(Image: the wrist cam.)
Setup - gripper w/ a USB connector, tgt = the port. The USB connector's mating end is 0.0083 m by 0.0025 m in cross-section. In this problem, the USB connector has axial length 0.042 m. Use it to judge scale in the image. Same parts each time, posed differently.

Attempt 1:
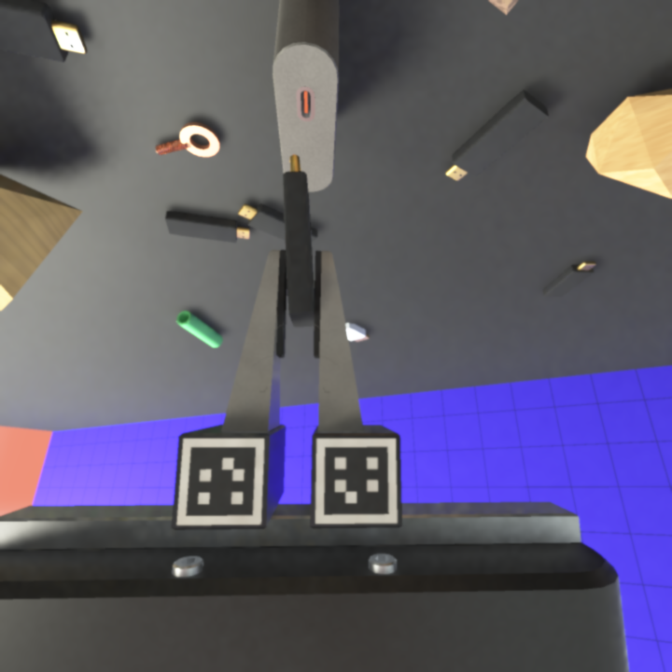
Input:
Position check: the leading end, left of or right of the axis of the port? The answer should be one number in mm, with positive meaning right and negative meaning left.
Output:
-1.9
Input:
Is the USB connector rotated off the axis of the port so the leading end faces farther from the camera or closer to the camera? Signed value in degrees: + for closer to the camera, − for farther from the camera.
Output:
9
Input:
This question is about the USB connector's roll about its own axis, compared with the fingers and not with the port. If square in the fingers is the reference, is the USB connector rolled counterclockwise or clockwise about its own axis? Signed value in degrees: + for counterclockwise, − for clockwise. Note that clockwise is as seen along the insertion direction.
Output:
0
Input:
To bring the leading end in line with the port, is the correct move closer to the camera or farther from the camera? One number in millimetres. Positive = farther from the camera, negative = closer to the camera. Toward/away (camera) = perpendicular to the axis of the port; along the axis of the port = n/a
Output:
0.2
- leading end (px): (295, 164)
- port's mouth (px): (305, 104)

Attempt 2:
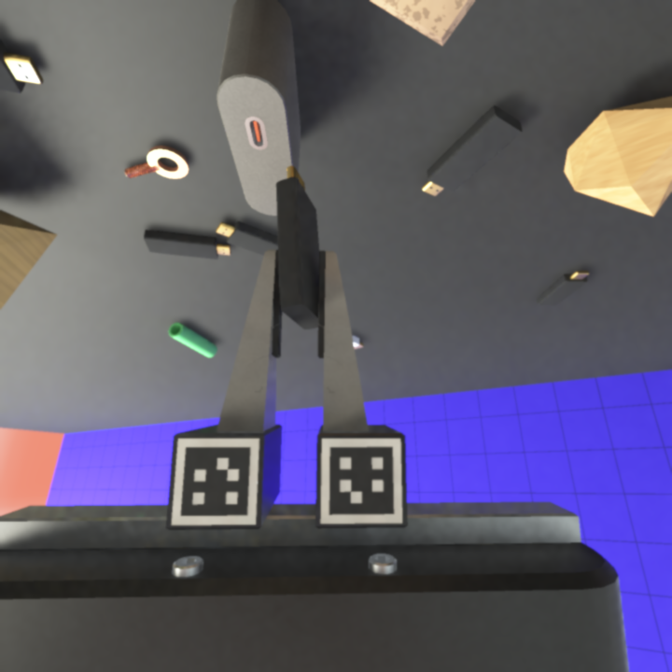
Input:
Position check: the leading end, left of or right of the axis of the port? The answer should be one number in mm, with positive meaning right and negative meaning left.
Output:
11.5
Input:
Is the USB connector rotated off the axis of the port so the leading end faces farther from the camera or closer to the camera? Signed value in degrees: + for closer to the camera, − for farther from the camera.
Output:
-1
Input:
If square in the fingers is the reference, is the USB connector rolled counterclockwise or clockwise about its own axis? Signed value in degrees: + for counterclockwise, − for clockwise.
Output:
20
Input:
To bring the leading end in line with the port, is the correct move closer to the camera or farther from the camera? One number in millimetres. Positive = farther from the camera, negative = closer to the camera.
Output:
-0.2
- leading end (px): (295, 176)
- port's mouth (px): (256, 133)

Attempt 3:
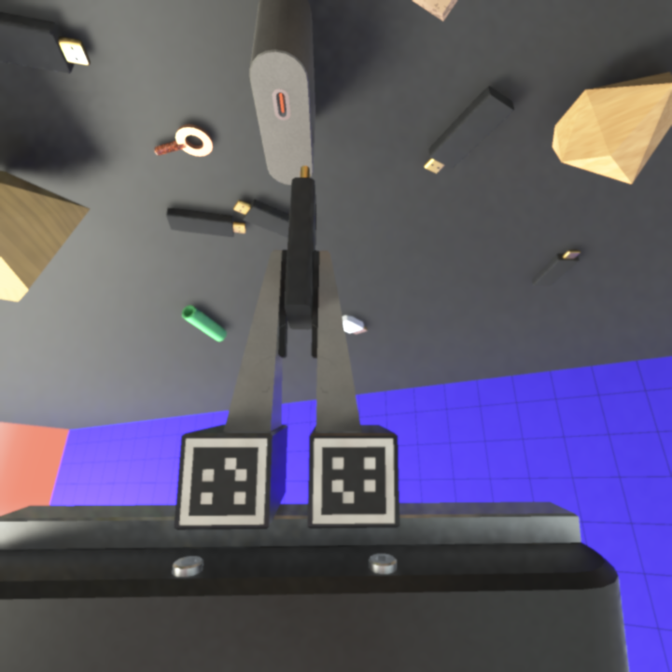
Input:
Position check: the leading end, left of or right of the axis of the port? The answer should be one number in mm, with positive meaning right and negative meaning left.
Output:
8.4
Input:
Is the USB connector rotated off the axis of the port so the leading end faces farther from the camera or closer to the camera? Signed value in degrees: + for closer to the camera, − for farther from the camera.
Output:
0
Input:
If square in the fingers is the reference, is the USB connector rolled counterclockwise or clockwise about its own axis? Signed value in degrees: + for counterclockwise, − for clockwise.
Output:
0
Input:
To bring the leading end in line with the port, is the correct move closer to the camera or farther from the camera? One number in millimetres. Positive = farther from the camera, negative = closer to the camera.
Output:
6.8
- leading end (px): (305, 176)
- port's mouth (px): (281, 105)
